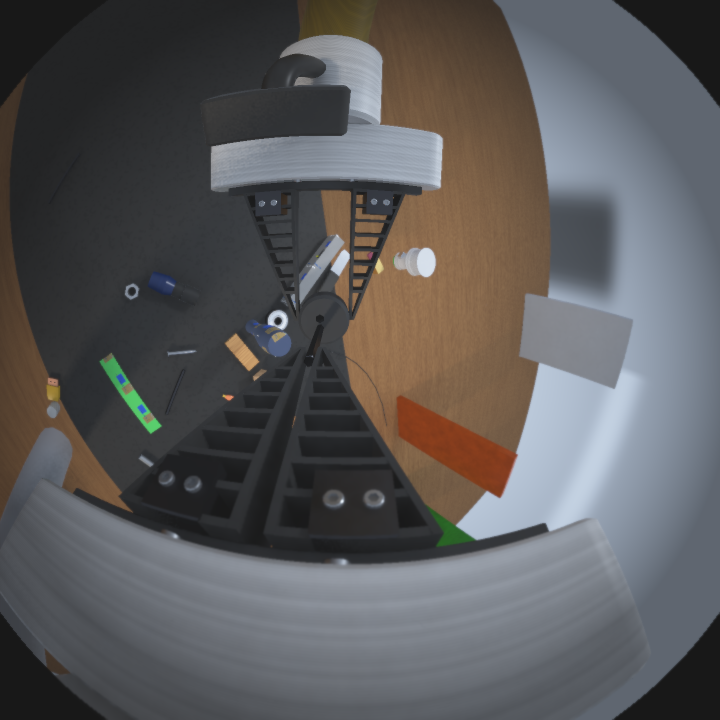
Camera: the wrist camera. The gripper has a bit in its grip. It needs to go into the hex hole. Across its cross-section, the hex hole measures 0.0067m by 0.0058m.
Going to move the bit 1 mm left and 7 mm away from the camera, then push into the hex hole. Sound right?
No. That move goes the wrong way. Tilt the bit's rear end 2° right and 8° away from the camera, pivoting on its tip. Roll it 21° counterclockwise, as seen from its rear end. Shift the bit 1 mm left and 7 mm toward the camera. Then push it straight in.
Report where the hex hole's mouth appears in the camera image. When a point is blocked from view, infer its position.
(319, 318)
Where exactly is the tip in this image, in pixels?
(320, 328)
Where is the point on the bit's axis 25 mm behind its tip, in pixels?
(317, 335)
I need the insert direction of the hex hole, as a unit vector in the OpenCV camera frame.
[-0.10, -0.43, 0.90]
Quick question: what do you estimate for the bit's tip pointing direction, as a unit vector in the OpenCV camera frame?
[-0.08, -0.30, 0.95]
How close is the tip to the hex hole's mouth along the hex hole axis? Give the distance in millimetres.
Hard to tell from this far: about 0 to 8 mm. A closer look would settle it.
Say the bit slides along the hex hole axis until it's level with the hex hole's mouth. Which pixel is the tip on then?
(320, 327)
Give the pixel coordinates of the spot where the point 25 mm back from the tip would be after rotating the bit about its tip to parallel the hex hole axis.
(318, 340)
